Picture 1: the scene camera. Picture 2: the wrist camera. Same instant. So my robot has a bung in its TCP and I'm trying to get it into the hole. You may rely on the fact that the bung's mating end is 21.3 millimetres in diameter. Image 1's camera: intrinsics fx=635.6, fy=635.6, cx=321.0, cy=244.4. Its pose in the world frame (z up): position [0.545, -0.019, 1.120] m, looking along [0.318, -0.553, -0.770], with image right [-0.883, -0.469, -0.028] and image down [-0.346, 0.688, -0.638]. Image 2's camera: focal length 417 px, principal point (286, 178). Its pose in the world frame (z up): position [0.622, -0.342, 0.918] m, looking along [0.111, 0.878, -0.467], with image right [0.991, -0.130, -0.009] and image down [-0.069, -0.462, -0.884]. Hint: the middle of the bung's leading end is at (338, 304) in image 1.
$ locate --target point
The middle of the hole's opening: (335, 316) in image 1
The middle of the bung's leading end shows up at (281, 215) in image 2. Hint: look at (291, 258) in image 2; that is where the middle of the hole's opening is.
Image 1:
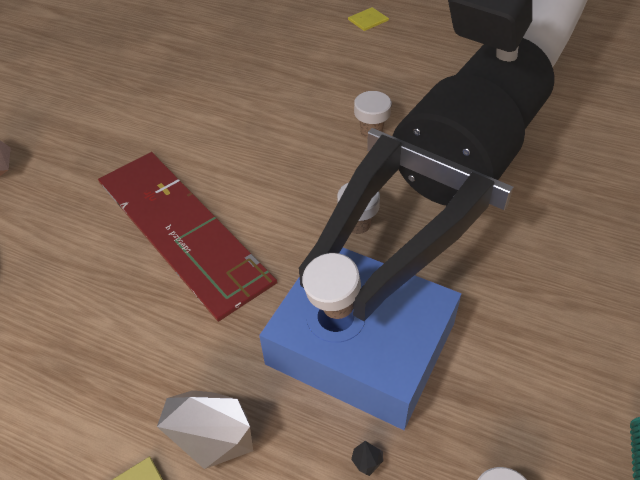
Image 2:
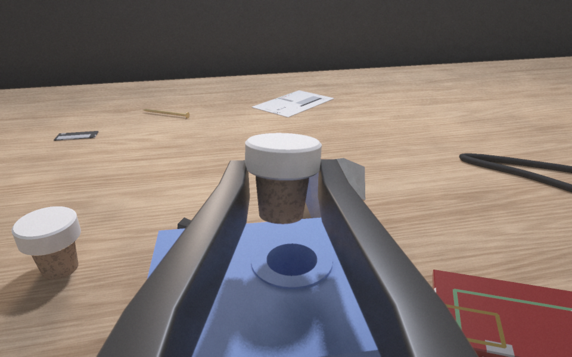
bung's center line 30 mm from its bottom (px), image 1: (330, 277)
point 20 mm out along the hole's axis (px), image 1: (335, 296)
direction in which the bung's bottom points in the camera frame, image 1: [0.16, 0.54, 0.83]
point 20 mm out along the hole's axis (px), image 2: (291, 219)
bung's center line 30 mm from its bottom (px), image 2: (283, 144)
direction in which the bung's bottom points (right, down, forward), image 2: [-0.03, 0.95, 0.31]
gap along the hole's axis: 0.020 m
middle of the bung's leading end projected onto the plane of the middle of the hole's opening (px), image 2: (281, 253)
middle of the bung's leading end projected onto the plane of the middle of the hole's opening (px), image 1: (338, 323)
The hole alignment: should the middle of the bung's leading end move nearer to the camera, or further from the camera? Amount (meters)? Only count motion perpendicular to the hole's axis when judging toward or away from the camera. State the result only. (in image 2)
nearer, 0.003 m
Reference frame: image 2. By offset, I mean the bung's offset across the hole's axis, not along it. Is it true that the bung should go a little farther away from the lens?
No
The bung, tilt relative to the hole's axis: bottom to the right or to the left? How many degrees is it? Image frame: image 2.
left, 2 degrees
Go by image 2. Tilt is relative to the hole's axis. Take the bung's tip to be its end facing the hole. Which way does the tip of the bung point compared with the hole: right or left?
Left
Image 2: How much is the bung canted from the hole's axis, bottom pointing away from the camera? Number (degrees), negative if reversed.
-10
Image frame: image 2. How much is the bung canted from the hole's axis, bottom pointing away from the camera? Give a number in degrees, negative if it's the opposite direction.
-10
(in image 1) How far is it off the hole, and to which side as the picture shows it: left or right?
2 mm to the right
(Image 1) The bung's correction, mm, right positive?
-2 mm
